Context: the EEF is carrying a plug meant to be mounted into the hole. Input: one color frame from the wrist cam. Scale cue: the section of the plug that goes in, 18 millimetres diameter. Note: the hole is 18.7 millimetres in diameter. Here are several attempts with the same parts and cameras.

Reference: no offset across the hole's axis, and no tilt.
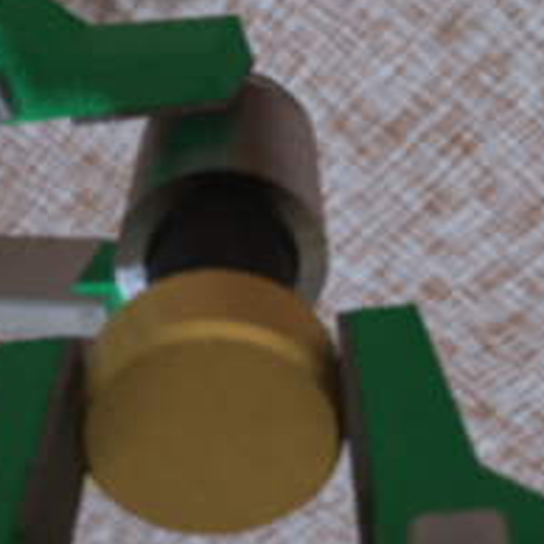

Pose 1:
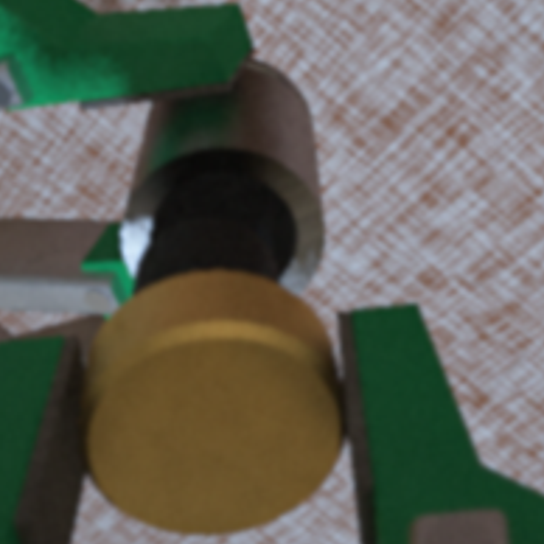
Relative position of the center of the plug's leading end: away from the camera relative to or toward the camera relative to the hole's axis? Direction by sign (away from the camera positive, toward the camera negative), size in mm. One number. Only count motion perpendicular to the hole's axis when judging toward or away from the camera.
-0.6
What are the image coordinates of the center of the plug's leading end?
x=206, y=279
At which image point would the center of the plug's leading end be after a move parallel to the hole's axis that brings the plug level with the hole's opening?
x=210, y=233
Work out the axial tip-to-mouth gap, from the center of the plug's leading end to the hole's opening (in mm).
10.2 mm

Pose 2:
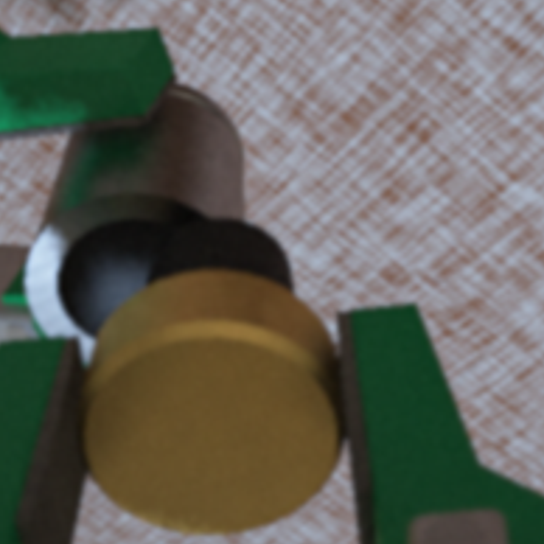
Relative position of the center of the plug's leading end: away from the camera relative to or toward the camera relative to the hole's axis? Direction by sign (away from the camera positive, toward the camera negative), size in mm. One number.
-2.9
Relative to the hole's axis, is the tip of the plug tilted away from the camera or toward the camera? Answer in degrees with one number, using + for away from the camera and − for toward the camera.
2
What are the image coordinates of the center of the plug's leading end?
x=221, y=278
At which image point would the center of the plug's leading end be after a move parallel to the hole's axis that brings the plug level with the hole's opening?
x=221, y=272
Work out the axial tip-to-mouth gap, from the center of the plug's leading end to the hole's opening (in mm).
1.4 mm

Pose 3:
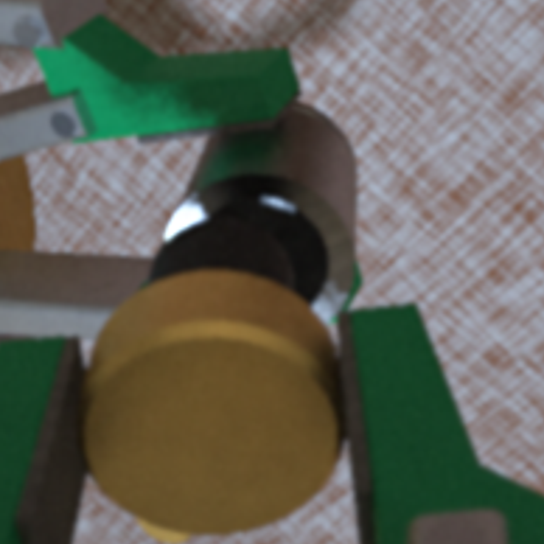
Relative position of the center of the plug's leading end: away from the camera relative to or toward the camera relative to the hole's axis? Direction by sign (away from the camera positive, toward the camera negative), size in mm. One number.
-5.3
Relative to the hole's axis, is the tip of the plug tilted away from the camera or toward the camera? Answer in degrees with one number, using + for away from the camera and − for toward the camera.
-4
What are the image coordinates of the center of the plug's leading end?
x=221, y=278
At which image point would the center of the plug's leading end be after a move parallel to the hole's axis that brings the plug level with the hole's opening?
x=238, y=219
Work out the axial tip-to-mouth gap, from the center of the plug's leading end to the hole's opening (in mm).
16.5 mm

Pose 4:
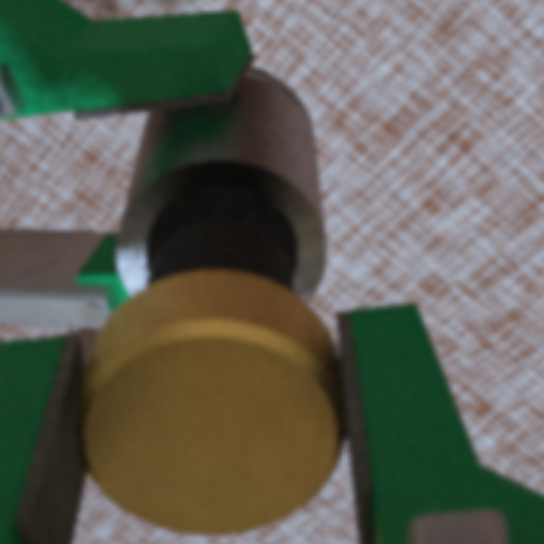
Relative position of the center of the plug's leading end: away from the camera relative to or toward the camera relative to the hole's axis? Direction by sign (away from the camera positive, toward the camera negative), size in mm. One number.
-0.1
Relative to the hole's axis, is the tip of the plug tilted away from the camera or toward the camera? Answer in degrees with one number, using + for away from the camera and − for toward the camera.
0
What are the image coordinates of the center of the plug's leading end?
x=221, y=279
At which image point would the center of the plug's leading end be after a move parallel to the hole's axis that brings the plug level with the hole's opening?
x=223, y=253
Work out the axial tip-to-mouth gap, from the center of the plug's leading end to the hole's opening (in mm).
5.8 mm
